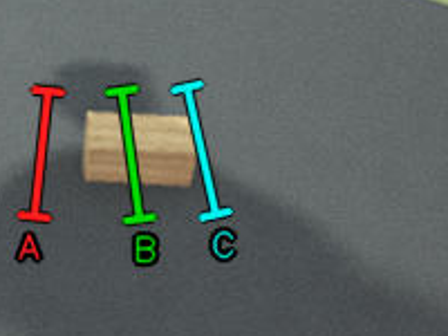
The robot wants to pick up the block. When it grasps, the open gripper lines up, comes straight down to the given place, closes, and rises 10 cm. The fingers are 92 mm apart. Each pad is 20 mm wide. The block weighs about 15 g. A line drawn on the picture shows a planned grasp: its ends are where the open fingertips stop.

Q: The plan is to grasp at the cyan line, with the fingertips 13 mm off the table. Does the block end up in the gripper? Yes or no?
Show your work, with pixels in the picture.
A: Open fingertips: (215, 214) and (187, 87)
Way in: clear.
The fingers overlap it by 7 mm from their tips.
Width at the pads: 25 mm
Once gripped, the pads press on it head-on.
Weight: about 15 g
Center of mass: (138, 148), 23 mm horizontally from the middle of where it's gripped
The pads can hold that.
Answer: Yes
